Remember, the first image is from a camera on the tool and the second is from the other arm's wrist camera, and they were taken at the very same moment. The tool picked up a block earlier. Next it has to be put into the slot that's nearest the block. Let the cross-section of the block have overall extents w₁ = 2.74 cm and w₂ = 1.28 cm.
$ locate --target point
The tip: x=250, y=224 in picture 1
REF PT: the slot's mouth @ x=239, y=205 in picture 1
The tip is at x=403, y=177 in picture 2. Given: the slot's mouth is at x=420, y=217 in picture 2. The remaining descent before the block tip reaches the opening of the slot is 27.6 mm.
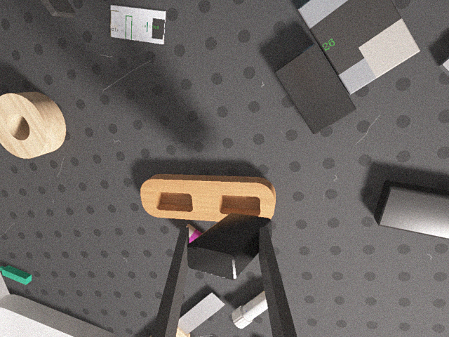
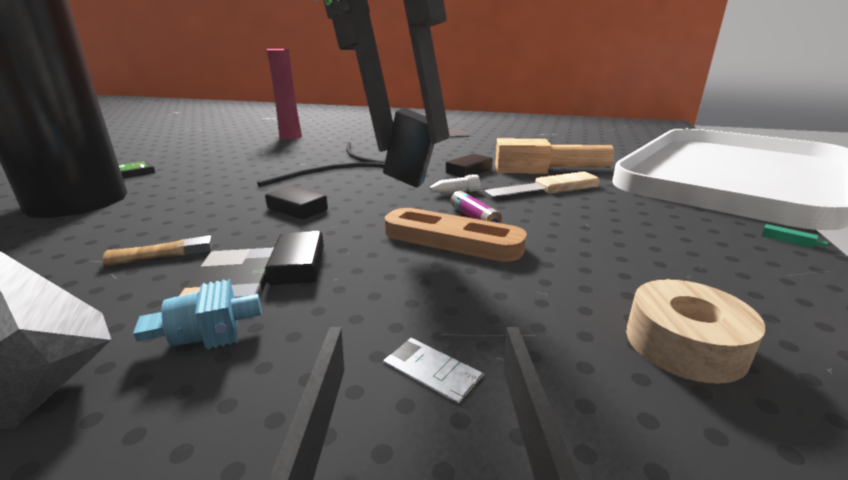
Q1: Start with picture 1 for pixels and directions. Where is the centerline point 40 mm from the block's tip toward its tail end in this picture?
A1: x=213, y=258
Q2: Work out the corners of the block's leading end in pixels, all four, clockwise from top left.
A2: x=230, y=213, x=270, y=218, x=271, y=237, x=232, y=230
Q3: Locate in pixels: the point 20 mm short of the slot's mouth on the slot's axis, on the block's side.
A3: x=233, y=219
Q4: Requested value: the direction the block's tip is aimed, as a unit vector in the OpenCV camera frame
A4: [0.51, -0.24, 0.82]
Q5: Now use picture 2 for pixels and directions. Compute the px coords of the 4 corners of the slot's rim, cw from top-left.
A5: x=397, y=217, x=406, y=210, x=443, y=217, x=434, y=224
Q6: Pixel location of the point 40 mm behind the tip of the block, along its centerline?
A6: x=416, y=122
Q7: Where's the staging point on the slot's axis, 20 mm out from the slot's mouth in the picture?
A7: x=419, y=190
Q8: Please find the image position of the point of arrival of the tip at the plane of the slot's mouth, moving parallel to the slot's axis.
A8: x=404, y=215
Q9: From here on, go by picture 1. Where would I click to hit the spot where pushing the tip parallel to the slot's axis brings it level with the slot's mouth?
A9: x=256, y=205
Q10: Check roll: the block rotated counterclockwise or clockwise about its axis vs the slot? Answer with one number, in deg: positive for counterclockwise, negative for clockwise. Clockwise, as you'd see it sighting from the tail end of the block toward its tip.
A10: 4
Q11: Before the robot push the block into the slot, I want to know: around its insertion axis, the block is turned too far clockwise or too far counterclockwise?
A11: Too far counterclockwise
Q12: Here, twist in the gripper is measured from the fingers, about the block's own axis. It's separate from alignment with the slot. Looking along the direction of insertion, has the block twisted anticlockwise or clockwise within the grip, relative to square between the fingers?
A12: anticlockwise
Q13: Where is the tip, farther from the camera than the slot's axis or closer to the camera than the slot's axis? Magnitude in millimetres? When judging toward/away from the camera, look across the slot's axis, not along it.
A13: Closer, 5.2 mm
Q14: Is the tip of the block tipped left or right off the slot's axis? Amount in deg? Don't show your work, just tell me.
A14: Right, 17°
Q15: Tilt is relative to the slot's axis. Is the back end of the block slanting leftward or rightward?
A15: It slants leftward.
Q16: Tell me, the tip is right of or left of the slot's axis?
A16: Right
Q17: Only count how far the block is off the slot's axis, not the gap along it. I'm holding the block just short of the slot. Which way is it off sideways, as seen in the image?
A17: Right.
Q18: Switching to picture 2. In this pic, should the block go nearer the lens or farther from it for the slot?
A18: Nearer
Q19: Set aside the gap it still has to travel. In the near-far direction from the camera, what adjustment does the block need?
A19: Move it nearer the camera.
